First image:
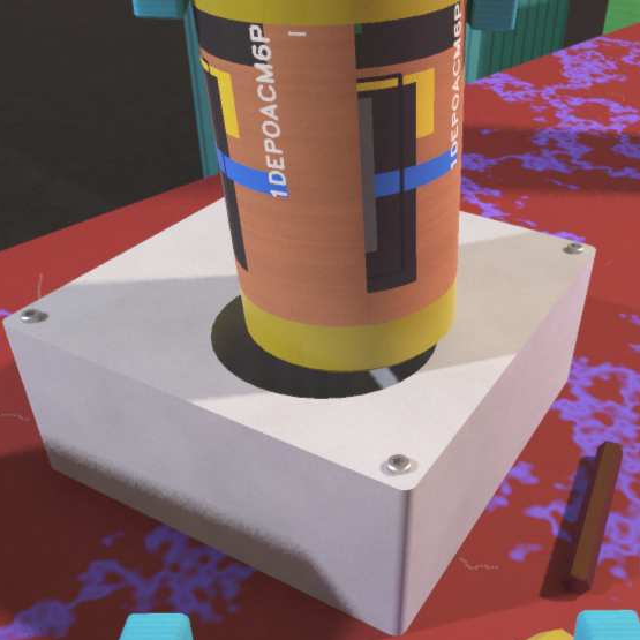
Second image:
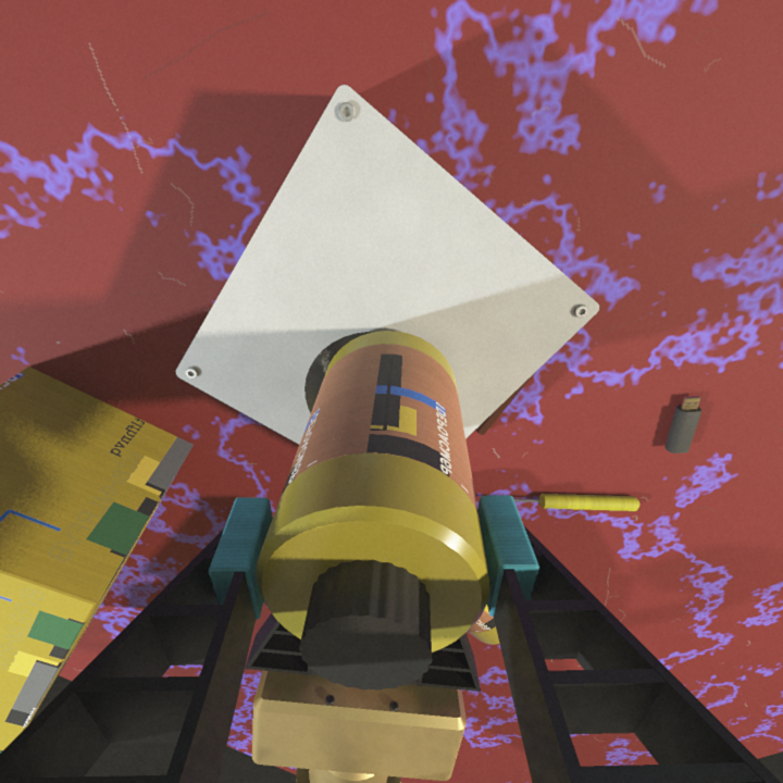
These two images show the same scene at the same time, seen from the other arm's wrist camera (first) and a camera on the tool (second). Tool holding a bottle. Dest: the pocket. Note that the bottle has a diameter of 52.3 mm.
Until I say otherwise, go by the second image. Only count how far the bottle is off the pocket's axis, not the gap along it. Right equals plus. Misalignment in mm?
6.6 mm
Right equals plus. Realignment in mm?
-6.6 mm
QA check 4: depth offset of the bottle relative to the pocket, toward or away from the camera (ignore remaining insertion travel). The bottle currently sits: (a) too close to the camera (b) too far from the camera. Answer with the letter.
a
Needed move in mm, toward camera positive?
-3.7 mm
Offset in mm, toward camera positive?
3.7 mm
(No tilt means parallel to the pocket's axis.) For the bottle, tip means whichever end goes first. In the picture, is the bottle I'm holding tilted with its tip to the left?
No
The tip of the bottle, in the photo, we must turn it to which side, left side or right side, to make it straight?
left
